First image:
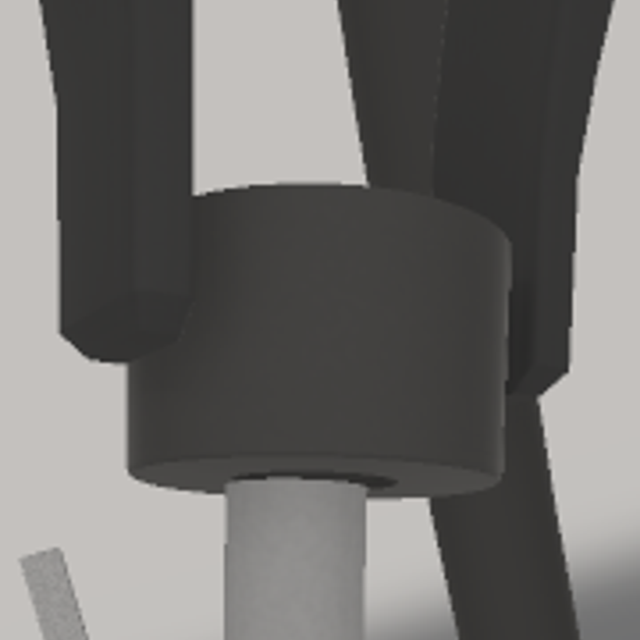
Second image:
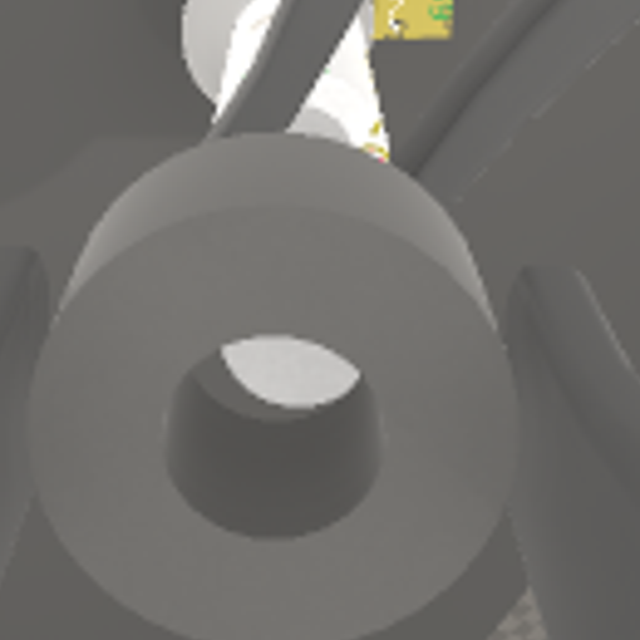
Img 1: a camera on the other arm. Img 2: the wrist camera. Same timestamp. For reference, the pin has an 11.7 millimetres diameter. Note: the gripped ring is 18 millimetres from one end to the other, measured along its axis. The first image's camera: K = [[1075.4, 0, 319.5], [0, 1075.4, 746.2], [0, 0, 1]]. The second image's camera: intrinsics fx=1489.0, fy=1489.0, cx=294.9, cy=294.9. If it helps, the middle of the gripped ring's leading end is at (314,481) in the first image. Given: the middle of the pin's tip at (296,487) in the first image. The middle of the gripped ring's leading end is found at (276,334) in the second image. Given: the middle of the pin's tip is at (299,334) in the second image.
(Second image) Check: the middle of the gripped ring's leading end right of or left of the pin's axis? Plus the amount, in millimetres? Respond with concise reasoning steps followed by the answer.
Leading end at (276,334), pin at (299,334)
Gap along the axis ≈ 0.6 mm
Pushed straight on, it lands at (276,331)
Its miss has a component of 22.6 px left
Scale that way ≈ 13.5 px/mm
Offset = 22.6 / 13.5 = 1.7 mm
Answer: 1.7 mm left

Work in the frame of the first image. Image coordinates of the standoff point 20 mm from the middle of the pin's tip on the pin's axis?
(300,232)

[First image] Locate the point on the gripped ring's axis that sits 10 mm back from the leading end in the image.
(316,357)

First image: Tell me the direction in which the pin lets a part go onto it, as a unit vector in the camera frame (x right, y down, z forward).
[-0.02, 0.99, 0.13]

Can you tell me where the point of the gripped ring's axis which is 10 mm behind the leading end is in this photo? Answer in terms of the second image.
(274,389)

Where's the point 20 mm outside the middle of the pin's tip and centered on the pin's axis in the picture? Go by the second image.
(299,455)

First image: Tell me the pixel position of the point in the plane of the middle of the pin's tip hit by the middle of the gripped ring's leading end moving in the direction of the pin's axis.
(314,488)
